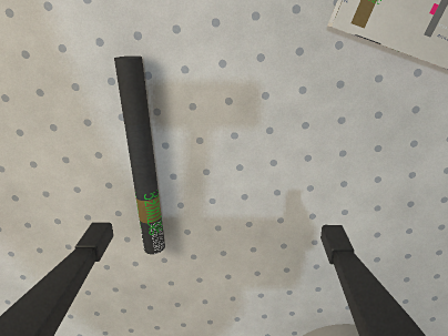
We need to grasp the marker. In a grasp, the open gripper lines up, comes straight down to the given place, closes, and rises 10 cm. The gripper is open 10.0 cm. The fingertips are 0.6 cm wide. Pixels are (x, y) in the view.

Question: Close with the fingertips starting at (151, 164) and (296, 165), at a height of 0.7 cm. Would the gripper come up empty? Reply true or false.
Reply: true
